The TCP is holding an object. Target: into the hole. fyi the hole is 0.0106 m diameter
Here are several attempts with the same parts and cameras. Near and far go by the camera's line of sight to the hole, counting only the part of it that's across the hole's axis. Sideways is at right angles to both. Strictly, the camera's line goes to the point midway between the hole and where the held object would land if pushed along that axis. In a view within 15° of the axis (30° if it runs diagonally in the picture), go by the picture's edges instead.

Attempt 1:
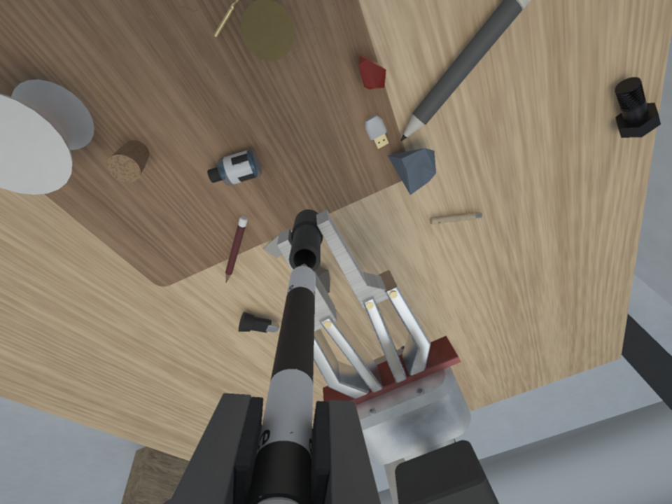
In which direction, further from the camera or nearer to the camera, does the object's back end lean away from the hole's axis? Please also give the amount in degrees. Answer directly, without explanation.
0.0°
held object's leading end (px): (304, 264)
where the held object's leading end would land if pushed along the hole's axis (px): (304, 259)

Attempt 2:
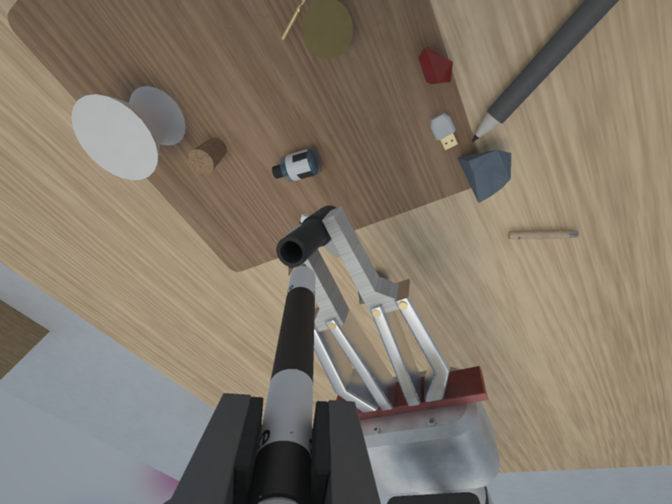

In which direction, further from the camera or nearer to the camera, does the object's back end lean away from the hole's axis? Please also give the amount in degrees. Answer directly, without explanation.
12.4° nearer
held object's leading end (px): (304, 264)
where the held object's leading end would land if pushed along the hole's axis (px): (305, 263)

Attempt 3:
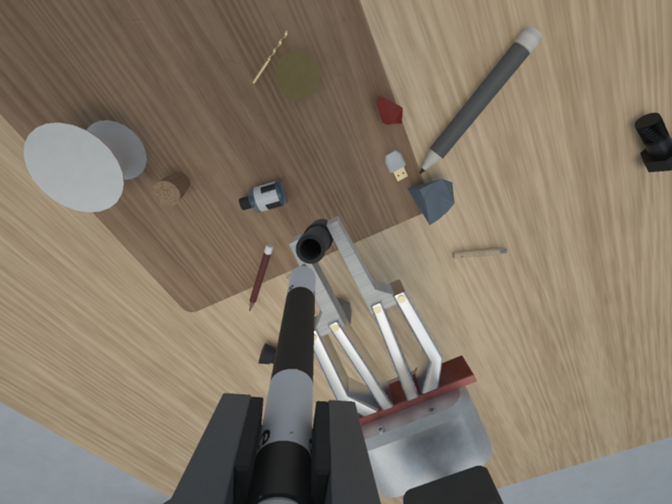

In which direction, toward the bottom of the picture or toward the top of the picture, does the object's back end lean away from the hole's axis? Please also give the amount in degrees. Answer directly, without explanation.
9.6° down
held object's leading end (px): (304, 264)
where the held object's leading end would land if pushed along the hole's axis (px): (309, 256)

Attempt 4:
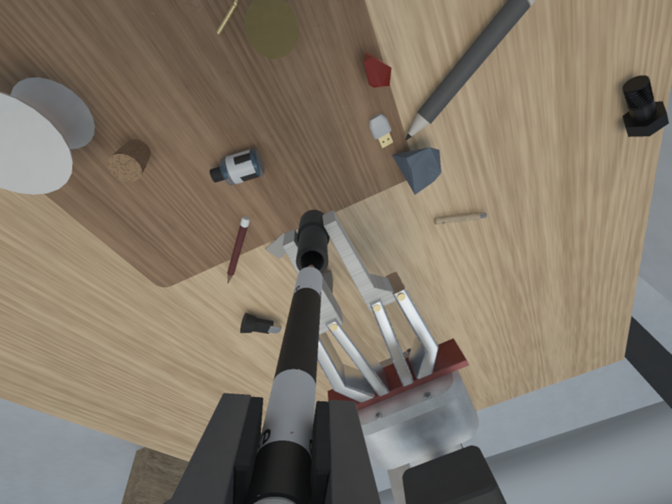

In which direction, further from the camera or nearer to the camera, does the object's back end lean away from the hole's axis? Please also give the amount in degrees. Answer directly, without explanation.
0.2° nearer
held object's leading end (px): (311, 265)
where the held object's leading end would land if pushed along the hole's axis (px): (311, 264)

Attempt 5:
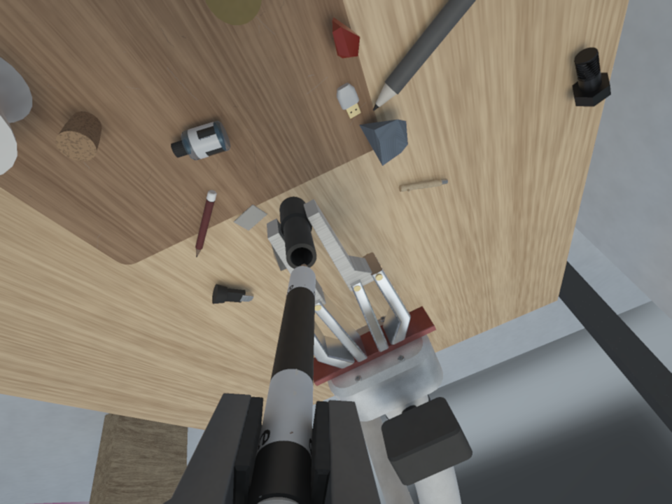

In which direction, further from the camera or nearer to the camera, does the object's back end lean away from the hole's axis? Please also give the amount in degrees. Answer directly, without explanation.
8.7° nearer
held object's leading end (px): (304, 264)
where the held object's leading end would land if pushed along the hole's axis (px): (302, 253)

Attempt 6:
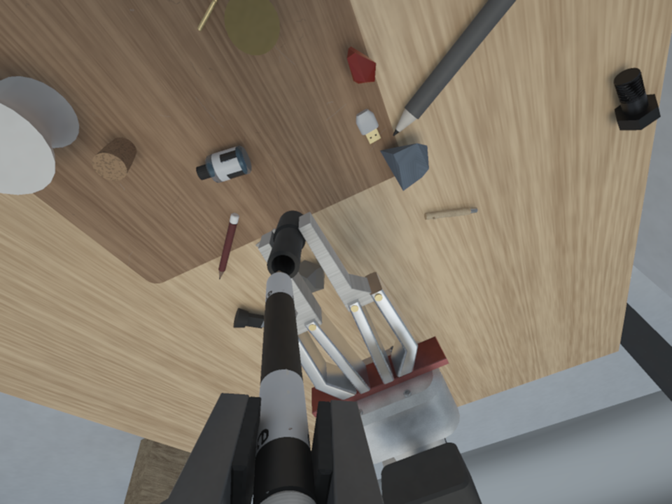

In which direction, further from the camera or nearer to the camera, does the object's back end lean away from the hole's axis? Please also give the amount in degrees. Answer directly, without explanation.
5.4° nearer
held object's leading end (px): (279, 271)
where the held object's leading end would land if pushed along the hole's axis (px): (279, 269)

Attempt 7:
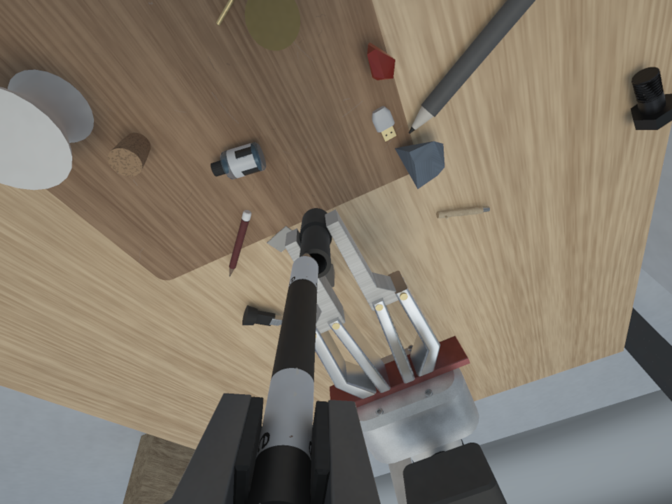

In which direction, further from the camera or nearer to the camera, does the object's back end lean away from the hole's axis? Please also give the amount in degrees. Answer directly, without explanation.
1.7° further
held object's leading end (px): (306, 253)
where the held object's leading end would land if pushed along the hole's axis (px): (306, 253)
